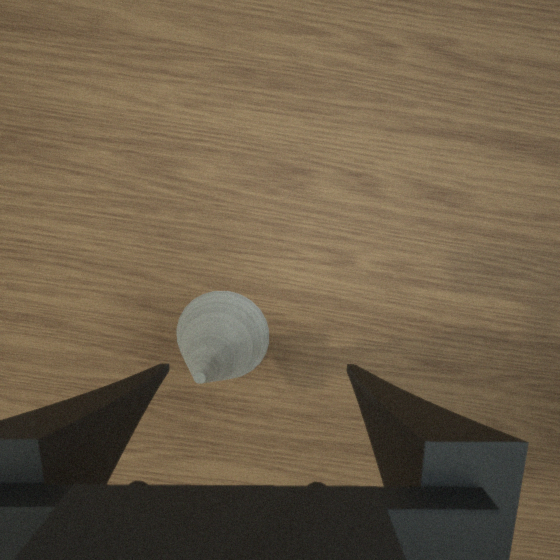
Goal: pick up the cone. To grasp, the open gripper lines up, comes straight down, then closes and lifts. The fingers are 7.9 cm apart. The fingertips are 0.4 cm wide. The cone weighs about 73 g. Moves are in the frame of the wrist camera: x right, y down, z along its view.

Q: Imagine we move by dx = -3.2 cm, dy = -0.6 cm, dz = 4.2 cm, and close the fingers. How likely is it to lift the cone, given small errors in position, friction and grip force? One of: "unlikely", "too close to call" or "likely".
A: unlikely
